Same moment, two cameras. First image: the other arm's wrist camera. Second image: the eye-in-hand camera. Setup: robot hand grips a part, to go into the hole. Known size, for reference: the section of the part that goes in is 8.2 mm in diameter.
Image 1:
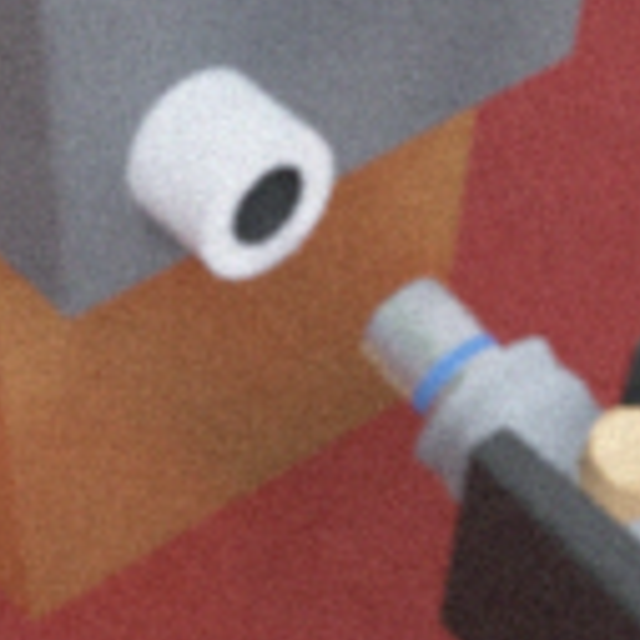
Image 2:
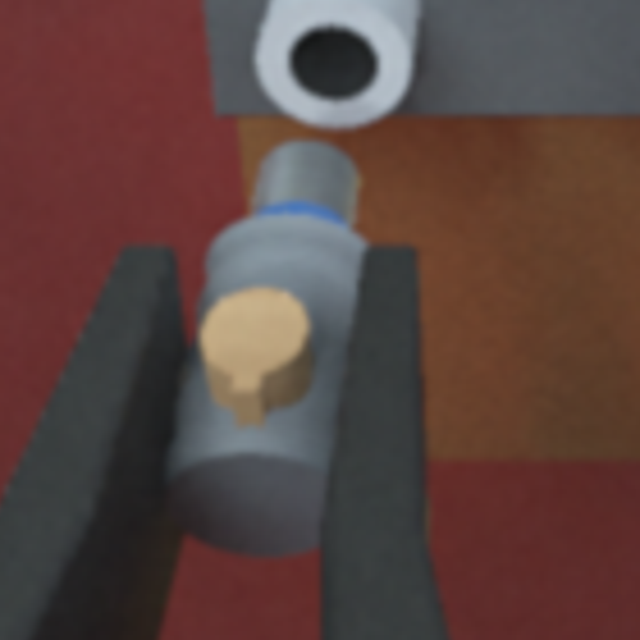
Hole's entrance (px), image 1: [268, 206]
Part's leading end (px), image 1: [398, 315]
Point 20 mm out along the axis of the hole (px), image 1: [425, 337]
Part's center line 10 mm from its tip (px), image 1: [478, 400]
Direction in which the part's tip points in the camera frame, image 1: [-0.62, -0.73, 0.28]
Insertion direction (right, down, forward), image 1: [-0.64, -0.64, 0.43]
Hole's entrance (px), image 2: [333, 63]
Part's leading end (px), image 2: [309, 173]
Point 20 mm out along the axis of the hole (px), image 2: [304, 198]
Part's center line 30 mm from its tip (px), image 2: [257, 503]
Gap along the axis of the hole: 16.8 mm
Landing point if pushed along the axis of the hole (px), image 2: [333, 63]
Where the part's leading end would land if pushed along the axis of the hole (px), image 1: [268, 206]
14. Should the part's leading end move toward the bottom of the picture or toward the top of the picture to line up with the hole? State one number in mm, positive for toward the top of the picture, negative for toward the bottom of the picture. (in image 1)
0.0
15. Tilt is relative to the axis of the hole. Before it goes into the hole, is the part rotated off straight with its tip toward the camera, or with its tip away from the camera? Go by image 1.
It's rotated with its tip toward the camera.
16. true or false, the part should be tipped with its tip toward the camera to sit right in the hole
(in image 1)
false
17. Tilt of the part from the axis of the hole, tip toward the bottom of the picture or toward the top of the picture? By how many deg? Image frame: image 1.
Up, 6°
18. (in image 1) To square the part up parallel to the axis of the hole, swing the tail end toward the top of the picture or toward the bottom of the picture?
Up
